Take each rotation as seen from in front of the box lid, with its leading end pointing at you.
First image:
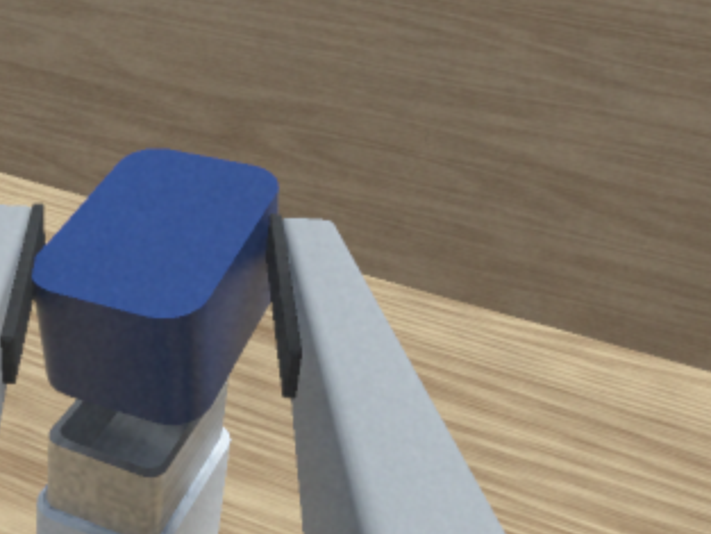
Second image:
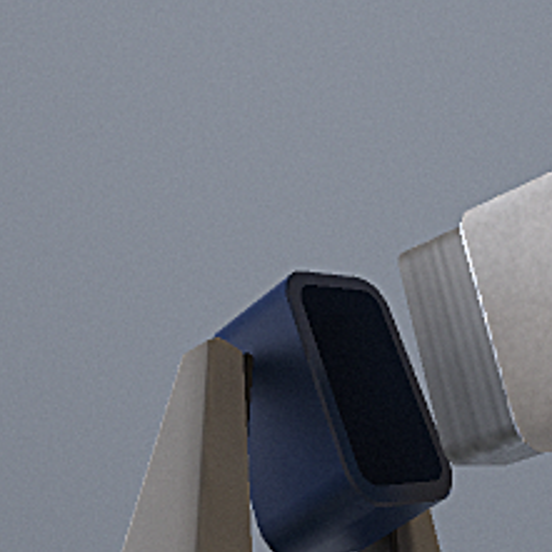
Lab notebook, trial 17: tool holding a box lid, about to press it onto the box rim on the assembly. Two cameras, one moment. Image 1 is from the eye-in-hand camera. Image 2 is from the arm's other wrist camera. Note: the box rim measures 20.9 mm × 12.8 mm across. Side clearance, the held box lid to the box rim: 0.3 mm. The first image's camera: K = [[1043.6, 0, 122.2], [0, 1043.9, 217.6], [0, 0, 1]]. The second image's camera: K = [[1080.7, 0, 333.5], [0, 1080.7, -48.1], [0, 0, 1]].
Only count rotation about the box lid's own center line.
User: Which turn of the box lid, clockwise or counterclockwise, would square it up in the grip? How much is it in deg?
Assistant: 23° clockwise
